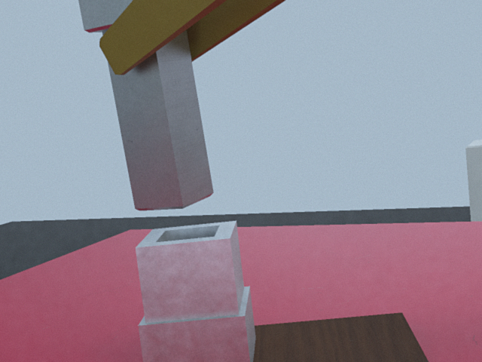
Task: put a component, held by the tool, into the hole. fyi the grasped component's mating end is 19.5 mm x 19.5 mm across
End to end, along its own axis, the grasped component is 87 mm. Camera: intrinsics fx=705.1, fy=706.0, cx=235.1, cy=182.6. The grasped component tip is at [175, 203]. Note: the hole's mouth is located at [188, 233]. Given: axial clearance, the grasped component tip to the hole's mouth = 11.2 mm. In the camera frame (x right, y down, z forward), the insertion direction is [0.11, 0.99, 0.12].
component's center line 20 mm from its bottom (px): [165, 145]
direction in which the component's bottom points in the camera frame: [0.16, 0.98, 0.15]
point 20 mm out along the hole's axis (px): [181, 176]
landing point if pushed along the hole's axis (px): [179, 235]
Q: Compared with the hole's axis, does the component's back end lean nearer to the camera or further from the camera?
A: nearer
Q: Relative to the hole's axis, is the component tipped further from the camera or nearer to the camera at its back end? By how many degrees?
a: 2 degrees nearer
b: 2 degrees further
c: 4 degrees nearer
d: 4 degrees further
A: a
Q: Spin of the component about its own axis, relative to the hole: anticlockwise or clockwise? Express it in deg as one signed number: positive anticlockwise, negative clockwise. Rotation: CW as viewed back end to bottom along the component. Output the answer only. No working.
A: -25
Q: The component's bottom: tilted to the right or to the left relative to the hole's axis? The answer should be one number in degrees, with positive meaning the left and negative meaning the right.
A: -3
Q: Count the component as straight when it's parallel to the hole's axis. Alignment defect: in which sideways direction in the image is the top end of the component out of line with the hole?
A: Left
